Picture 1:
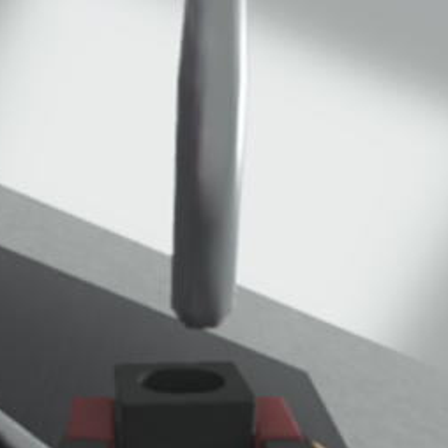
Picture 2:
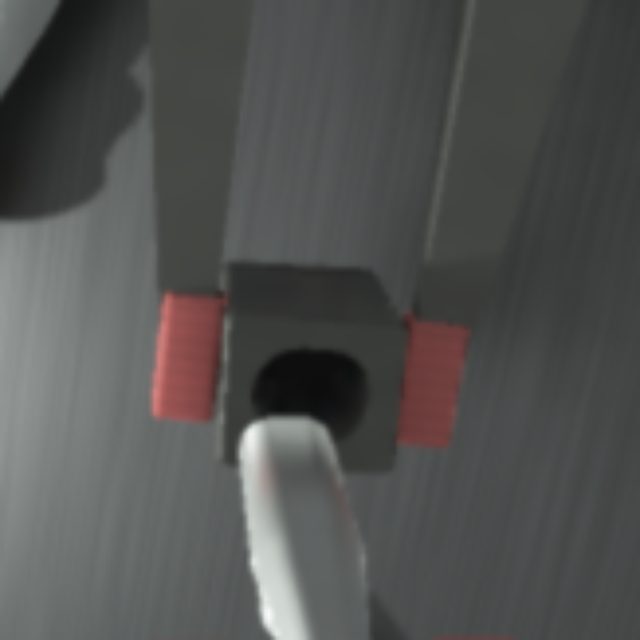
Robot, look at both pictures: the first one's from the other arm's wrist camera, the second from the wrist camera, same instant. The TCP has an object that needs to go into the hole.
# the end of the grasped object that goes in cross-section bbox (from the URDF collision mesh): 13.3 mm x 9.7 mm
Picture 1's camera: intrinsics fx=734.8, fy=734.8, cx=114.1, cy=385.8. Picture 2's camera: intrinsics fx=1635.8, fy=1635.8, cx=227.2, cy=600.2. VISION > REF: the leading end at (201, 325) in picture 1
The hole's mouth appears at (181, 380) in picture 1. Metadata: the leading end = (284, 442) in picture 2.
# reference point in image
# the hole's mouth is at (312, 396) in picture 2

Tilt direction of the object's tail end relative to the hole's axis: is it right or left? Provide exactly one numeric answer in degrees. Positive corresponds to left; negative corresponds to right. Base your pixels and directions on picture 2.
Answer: 0
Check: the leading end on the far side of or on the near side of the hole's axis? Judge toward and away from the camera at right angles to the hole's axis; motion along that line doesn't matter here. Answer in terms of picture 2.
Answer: far side
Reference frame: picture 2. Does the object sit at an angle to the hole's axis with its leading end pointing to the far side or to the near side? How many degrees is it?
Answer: 0 deg
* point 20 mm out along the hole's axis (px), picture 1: (185, 285)
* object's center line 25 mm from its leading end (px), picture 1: (206, 201)
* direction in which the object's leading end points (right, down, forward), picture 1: [0.00, 0.93, 0.36]
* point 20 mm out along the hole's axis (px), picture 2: (322, 434)
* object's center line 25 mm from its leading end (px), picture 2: (296, 498)
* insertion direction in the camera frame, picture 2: [-0.03, -0.38, 0.92]
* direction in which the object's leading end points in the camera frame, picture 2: [-0.03, -0.38, 0.92]
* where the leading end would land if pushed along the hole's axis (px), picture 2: (280, 422)
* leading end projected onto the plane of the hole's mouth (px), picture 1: (199, 373)
